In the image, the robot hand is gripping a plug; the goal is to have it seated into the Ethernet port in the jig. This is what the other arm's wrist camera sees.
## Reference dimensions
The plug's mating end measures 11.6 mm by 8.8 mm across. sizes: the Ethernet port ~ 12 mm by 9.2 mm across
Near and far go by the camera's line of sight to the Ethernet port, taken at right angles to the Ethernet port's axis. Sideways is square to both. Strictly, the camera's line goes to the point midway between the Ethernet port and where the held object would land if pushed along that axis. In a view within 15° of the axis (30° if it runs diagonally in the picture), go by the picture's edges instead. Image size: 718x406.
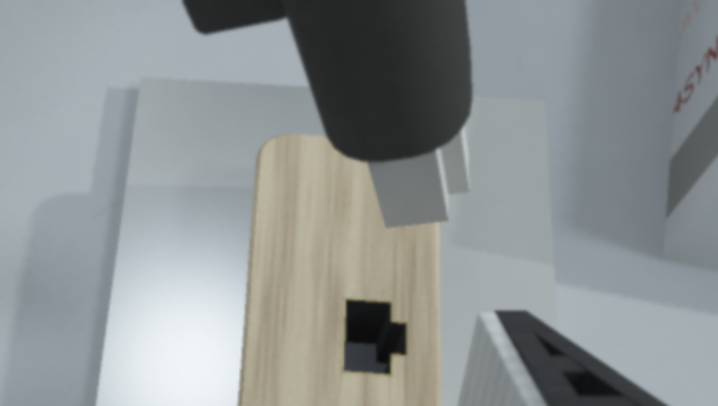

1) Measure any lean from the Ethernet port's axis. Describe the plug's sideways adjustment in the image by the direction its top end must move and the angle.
Right, 18°

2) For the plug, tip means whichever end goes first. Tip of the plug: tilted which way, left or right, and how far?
18° to the right

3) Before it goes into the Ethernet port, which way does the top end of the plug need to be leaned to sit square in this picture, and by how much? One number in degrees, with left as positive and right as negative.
-18°

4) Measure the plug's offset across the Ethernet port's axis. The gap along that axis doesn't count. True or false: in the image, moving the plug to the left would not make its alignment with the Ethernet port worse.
False

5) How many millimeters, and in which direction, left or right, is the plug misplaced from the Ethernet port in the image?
0.7 mm, left
